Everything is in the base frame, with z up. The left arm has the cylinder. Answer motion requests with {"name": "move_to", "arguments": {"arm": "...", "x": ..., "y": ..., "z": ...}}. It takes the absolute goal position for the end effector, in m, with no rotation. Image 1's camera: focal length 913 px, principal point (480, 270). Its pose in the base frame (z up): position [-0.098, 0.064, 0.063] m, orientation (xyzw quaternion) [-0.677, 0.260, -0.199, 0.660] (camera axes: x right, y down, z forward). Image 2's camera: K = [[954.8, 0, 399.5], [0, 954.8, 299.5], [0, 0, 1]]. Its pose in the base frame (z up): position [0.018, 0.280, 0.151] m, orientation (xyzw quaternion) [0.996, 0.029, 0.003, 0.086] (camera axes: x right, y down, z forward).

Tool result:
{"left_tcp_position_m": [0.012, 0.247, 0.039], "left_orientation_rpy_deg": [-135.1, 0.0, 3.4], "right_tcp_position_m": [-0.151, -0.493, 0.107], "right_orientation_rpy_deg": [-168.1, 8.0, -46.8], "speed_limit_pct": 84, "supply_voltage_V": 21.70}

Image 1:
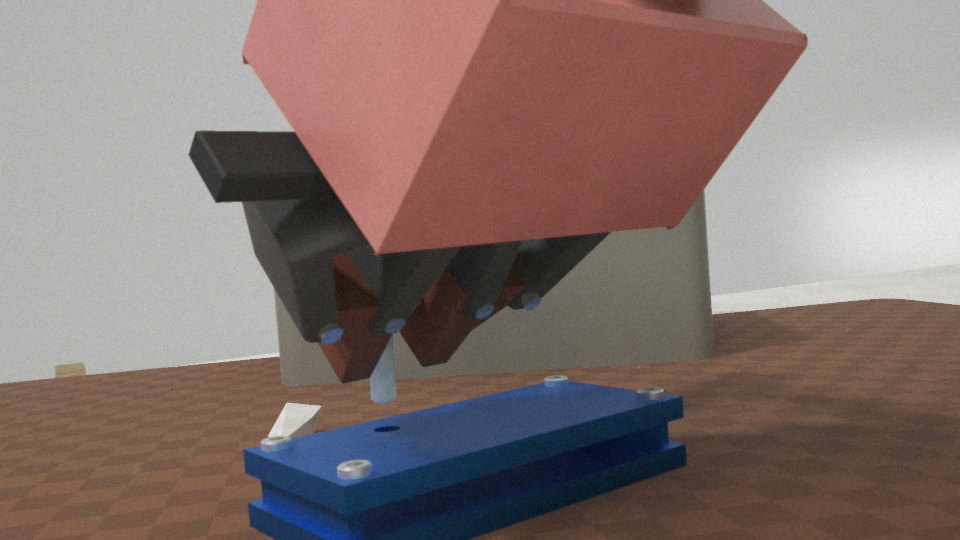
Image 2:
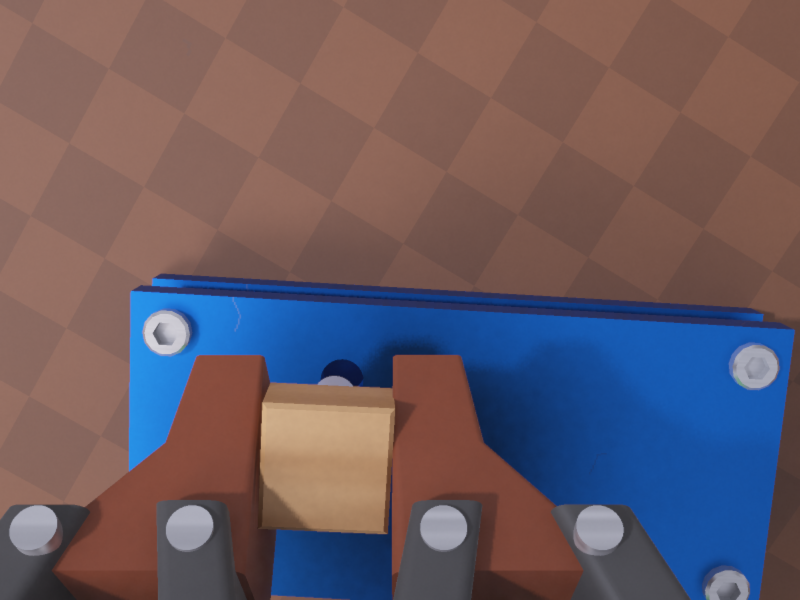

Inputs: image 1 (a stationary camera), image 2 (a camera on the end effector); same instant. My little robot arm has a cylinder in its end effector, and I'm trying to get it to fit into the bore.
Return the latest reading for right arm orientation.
[-168.1, 8.0, -46.8]

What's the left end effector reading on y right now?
0.247 m
